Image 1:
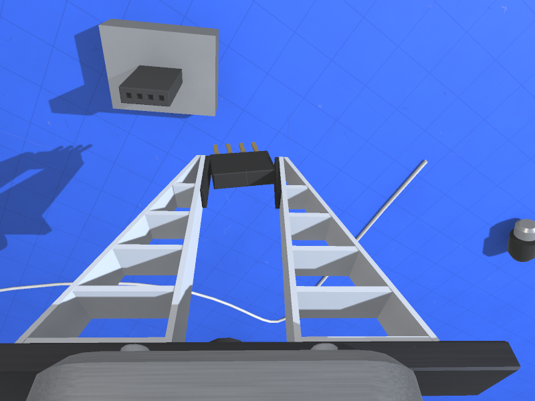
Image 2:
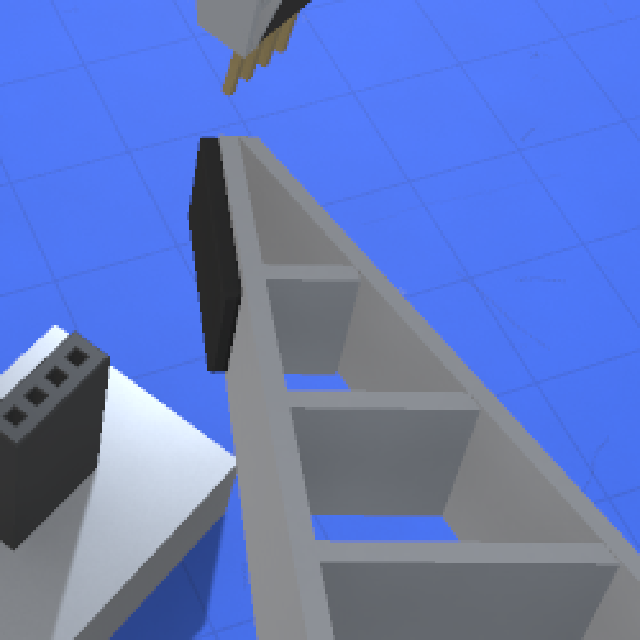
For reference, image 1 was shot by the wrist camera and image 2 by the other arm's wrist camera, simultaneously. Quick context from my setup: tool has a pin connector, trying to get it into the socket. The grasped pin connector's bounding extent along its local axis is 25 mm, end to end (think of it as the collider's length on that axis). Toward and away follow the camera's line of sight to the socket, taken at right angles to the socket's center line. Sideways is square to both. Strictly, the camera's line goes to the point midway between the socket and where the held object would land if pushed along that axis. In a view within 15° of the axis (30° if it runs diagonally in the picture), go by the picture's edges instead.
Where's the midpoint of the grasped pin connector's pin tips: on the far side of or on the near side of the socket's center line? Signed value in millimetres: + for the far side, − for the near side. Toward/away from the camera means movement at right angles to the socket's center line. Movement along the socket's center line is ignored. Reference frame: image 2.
+36.7
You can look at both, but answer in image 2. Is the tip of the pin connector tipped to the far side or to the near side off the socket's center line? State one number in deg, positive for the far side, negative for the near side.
-9
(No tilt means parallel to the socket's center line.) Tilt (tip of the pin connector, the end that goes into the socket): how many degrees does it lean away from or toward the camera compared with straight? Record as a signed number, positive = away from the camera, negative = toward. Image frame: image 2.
-9°
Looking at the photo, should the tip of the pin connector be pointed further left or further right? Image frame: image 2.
It should be pointed further right.
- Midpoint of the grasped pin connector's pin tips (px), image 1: (234, 145)
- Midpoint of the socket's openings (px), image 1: (144, 97)
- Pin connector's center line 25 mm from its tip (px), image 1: (244, 178)
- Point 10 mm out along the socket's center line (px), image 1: (138, 104)
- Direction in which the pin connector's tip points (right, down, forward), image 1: [-0.22, -0.59, 0.78]
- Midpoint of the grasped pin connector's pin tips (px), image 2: (254, 70)
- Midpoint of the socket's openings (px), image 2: (46, 386)
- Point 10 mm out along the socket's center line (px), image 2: (48, 352)
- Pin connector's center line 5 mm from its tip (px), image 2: (262, 44)
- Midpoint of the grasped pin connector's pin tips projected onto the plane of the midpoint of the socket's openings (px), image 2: (222, 230)
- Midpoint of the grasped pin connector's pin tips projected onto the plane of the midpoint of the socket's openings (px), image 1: (238, 107)
